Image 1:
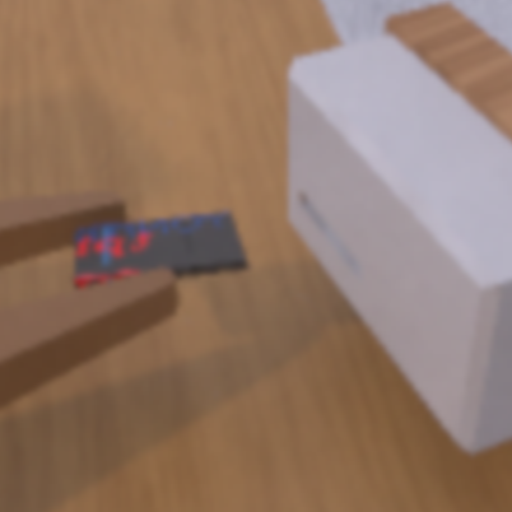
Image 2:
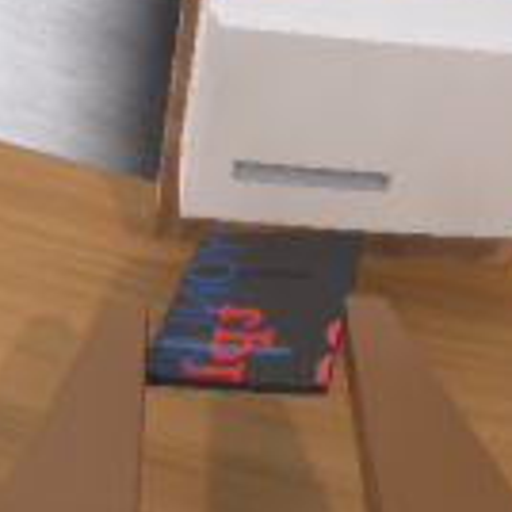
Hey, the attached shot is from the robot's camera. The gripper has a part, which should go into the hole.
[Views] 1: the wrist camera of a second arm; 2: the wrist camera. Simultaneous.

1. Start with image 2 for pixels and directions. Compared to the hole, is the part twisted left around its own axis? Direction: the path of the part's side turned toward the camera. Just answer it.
Yes
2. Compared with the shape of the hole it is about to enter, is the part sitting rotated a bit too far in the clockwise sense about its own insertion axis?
No
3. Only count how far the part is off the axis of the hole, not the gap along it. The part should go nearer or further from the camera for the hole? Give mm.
Further, 1.7 mm.
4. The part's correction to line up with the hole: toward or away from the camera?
Away
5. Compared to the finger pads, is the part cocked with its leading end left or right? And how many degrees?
Right, 15 degrees
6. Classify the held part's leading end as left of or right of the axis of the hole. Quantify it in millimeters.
Left, 5.6 mm
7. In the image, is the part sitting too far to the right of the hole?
No
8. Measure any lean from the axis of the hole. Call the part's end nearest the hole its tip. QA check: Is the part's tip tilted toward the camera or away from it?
The tip is tilted 4° away from the camera.
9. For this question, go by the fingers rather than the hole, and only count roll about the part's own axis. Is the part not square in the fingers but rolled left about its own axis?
Yes
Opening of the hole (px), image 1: (328, 233)
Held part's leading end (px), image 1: (239, 238)
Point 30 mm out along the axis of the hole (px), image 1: (186, 278)
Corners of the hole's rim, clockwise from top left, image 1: (299, 189), (360, 266), (360, 281), (299, 203)
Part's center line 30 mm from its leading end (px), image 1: (84, 256)
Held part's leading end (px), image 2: (283, 238)
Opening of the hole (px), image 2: (312, 177)
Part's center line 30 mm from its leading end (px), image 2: (233, 375)
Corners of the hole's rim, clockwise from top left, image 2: (234, 160), (392, 173), (387, 192), (230, 179)
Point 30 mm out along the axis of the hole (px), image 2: (330, 303)
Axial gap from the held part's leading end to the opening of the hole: 16.5 mm
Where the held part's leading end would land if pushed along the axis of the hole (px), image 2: (276, 173)
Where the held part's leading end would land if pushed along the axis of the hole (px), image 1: (315, 215)
